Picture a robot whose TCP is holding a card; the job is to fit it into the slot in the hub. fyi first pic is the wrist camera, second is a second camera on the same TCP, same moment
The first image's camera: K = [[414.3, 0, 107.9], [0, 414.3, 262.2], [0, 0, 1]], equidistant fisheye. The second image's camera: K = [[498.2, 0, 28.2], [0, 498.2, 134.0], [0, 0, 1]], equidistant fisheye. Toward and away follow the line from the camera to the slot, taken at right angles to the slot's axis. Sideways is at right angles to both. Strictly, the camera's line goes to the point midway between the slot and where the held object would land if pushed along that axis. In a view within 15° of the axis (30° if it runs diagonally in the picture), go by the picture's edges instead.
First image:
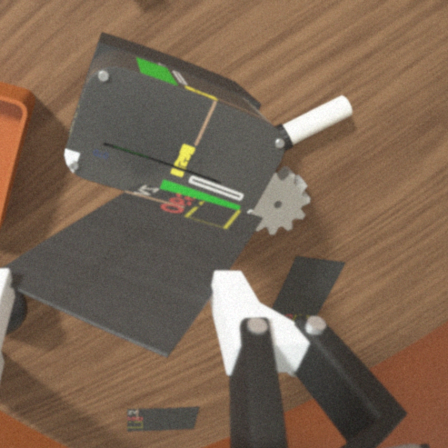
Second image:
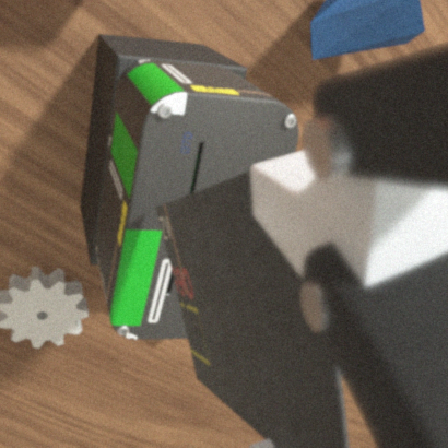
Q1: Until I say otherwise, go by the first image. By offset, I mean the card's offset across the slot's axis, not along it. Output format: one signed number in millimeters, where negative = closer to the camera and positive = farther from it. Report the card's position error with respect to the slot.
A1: 11.5

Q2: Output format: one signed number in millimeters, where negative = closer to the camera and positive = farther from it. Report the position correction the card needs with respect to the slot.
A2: -11.5

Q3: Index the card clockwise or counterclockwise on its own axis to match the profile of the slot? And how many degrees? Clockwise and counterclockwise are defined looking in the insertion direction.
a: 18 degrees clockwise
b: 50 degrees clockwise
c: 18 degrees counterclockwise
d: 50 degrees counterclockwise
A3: a

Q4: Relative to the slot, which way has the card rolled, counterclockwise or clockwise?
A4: counterclockwise

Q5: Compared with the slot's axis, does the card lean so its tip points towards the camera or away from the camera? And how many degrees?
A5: away, 18 degrees

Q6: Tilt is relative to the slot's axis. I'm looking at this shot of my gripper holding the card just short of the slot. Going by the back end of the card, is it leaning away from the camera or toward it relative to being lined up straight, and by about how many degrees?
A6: Toward the camera, 18°

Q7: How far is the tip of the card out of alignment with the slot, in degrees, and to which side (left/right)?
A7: 27 degrees, right

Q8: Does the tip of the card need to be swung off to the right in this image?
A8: No.

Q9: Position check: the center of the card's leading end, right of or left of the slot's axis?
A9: right
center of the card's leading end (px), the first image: (198, 199)
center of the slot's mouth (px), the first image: (164, 163)
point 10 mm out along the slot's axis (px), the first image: (167, 173)
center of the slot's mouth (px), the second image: (184, 224)
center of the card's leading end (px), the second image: (178, 294)
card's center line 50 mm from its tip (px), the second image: (240, 317)
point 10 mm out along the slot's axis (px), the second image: (193, 241)
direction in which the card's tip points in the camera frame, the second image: [0.05, 0.22, 0.97]
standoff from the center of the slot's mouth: 17.1 mm
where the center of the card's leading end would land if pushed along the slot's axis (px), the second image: (166, 262)
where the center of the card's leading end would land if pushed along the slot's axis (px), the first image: (191, 180)
